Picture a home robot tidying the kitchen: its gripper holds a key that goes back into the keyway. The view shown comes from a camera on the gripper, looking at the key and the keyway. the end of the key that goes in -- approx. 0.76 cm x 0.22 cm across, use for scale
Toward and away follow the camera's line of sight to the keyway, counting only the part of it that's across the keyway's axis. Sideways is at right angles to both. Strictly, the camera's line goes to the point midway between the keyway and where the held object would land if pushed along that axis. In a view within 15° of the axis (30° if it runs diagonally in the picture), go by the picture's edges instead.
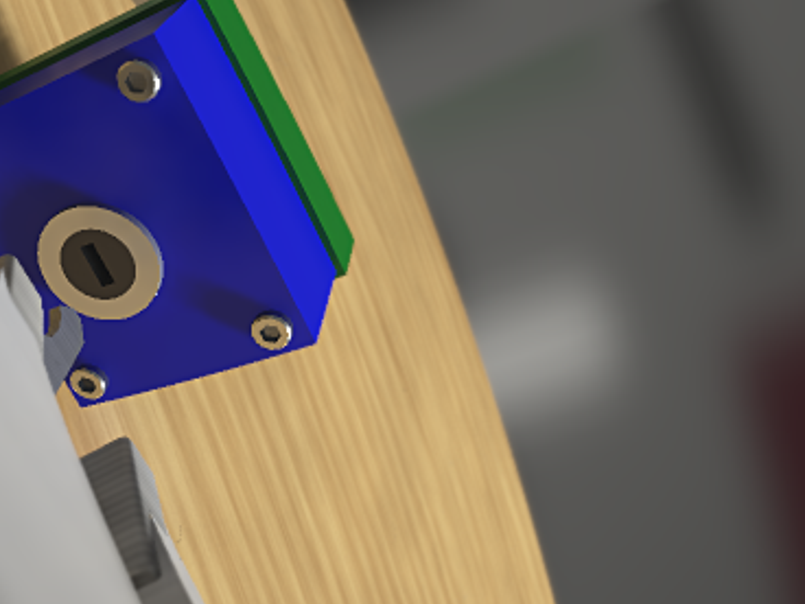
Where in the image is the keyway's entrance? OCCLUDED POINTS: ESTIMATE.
(97, 264)
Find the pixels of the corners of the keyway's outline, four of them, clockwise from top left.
(79, 247), (92, 242), (115, 282), (102, 286)
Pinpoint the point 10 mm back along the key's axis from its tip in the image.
(51, 349)
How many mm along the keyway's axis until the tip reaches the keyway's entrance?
15 mm
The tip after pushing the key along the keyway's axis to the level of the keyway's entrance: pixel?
(105, 268)
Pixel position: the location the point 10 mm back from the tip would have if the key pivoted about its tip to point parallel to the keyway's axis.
(45, 351)
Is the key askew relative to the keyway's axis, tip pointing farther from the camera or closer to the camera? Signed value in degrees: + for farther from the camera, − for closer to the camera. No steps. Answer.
5
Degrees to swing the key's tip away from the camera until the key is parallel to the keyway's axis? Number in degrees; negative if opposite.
-5
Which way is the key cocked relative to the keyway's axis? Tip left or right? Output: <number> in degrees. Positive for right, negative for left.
-3
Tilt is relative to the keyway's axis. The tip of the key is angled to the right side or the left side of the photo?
It is angled to the left side.
